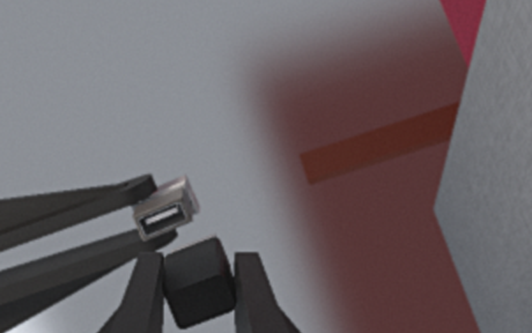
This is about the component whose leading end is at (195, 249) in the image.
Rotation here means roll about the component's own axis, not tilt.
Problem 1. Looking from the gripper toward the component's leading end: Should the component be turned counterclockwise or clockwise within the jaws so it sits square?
clockwise

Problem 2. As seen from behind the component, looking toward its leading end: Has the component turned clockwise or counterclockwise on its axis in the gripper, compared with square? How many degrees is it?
21° counterclockwise
